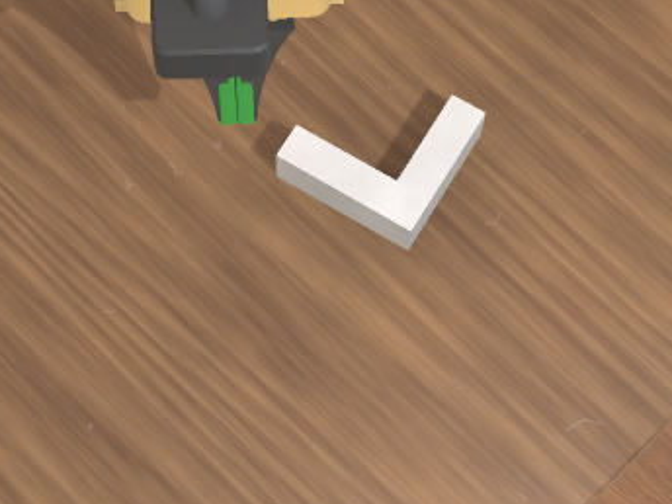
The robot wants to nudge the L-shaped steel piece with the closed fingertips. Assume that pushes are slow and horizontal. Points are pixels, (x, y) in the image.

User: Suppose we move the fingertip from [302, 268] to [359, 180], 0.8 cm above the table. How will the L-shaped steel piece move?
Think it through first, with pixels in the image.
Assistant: In the image, it goes mostly up.
The center of mass is at [388, 175].
The push's line passes left of the center of mass.
Pushing up, left of the center of mass, turns it clockwise.
Answer: It slides, and turns clockwise by about 15° (seen from above).
